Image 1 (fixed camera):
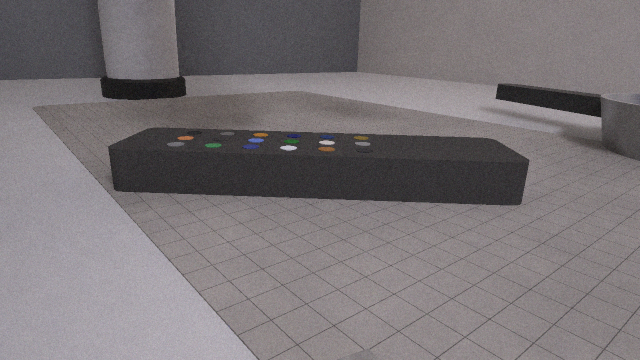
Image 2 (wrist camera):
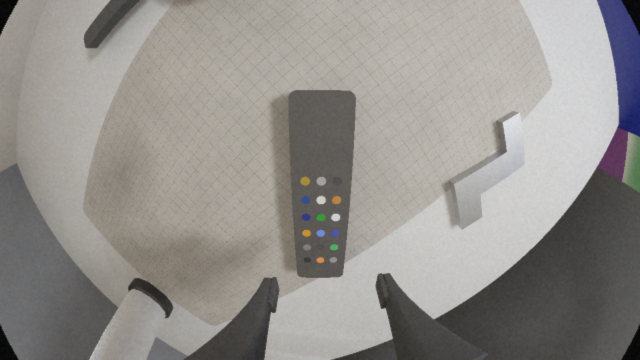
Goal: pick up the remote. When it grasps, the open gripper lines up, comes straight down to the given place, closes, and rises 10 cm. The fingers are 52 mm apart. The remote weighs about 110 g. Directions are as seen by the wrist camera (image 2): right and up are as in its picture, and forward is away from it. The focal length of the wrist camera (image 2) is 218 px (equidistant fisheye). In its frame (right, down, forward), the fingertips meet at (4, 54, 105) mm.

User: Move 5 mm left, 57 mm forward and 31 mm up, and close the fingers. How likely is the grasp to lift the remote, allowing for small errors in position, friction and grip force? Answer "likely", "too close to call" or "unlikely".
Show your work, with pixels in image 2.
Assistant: Open fingertips: (284, 210) and (353, 208)
Their height above the table: 27 mm
Way in: clear.
Between the pads: nothing. They close 8 mm short of it.
Answer: unlikely

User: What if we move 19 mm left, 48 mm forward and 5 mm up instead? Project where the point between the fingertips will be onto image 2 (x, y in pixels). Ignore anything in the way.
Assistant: (298, 246)

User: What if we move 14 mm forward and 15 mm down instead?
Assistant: (326, 294)

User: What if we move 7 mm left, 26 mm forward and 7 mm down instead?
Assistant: (315, 275)

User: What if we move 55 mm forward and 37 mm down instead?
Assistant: (324, 291)
